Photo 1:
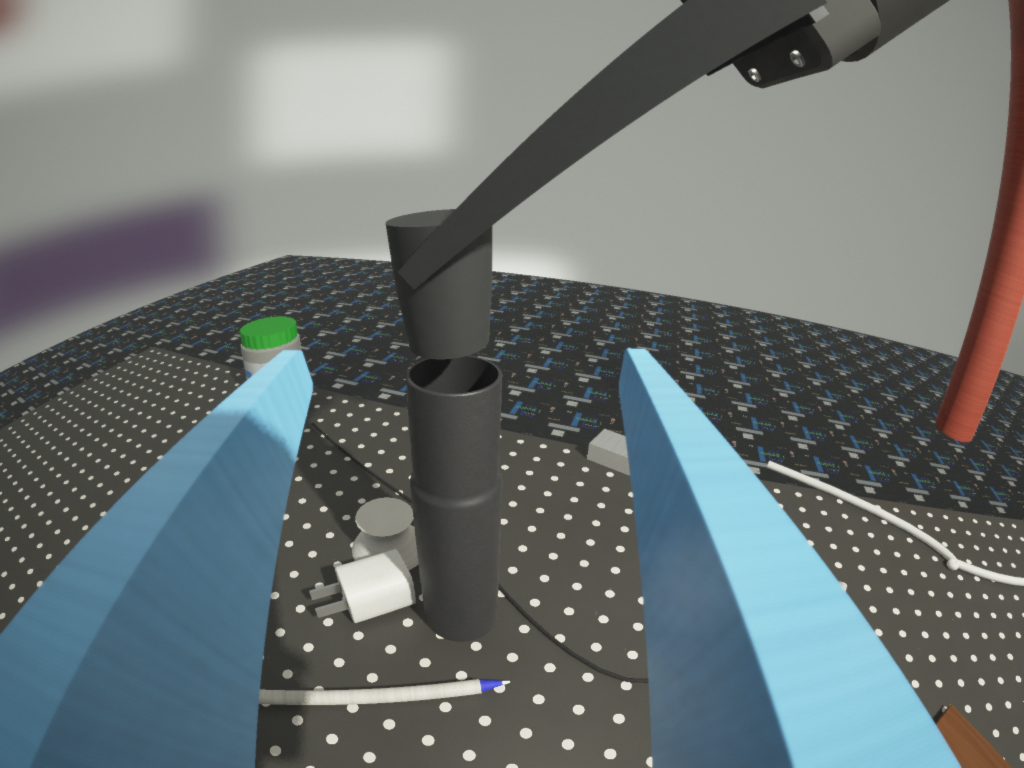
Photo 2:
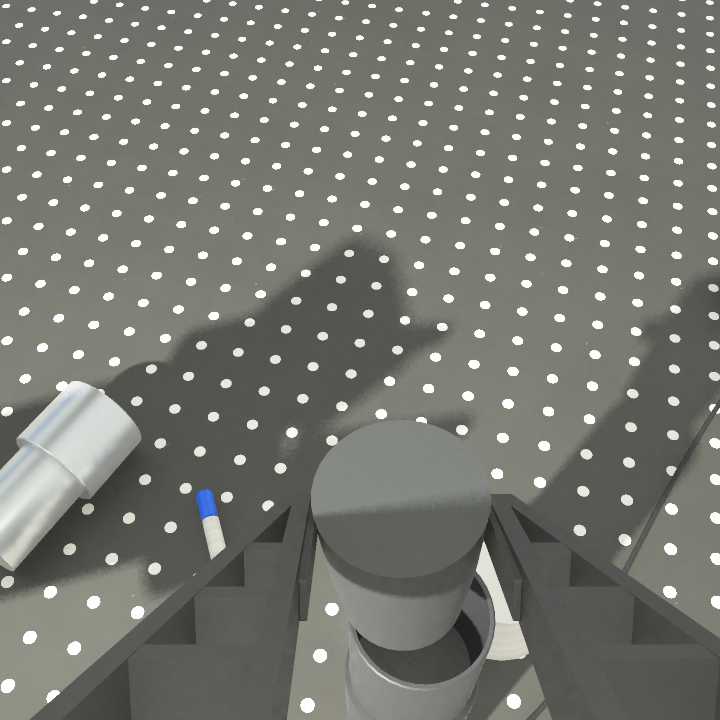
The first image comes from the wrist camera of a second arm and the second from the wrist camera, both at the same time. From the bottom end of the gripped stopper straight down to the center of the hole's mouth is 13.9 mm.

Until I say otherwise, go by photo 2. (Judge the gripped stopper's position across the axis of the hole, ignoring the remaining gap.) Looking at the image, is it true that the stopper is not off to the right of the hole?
Yes

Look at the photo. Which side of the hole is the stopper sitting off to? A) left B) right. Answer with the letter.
A

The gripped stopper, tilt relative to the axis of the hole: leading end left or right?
right

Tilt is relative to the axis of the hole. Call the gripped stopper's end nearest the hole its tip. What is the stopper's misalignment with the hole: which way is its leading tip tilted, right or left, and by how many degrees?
Right, 3 degrees

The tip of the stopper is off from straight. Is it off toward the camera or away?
toward

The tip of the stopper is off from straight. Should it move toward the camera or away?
away

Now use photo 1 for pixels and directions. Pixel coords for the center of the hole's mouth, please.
(453, 372)

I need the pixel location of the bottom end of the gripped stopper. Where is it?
(448, 342)

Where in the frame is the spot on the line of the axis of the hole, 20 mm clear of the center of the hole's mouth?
(453, 320)

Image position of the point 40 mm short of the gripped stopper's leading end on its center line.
(439, 225)

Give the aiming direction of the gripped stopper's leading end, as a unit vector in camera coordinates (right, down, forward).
[0.03, 0.88, 0.48]

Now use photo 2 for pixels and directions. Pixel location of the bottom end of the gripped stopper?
(402, 590)

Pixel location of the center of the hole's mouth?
(421, 613)

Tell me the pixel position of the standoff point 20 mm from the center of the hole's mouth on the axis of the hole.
(427, 583)

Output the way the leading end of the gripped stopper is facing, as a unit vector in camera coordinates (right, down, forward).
[0.05, 0.63, 0.77]

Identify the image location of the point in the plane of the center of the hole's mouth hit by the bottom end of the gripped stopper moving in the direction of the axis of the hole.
(399, 611)

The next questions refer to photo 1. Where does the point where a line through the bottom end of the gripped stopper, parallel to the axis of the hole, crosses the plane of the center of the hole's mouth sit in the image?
(449, 378)

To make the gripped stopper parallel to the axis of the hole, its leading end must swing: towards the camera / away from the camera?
towards

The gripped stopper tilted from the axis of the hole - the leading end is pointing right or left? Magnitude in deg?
right, 4 degrees

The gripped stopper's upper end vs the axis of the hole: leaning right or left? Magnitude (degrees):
left, 4 degrees
